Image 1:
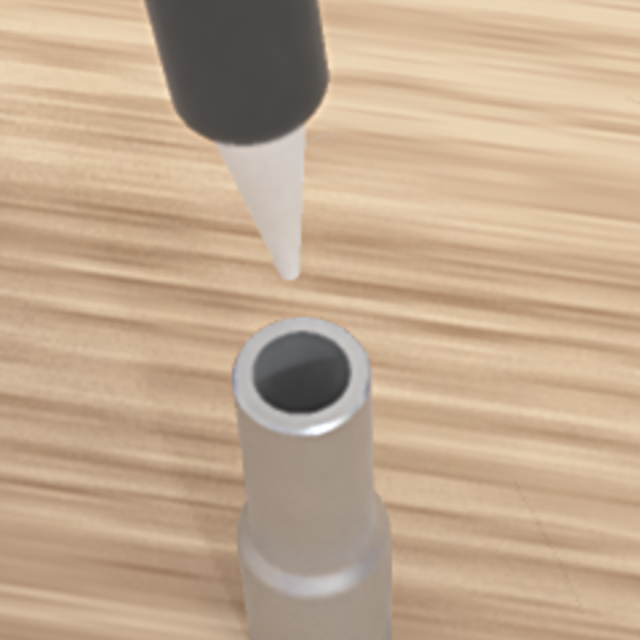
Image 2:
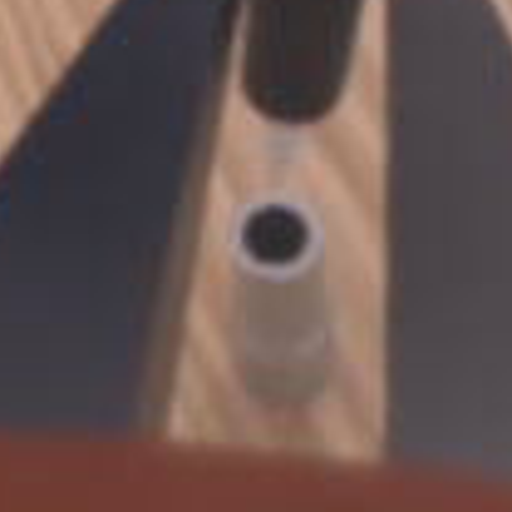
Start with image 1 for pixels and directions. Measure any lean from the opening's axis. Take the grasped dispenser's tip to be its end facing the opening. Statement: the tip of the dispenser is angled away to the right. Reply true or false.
true

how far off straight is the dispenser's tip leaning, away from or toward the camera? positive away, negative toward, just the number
+4°

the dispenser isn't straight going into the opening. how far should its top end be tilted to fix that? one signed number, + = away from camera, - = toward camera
+4°

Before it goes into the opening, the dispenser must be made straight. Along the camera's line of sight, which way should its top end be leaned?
Away from the camera
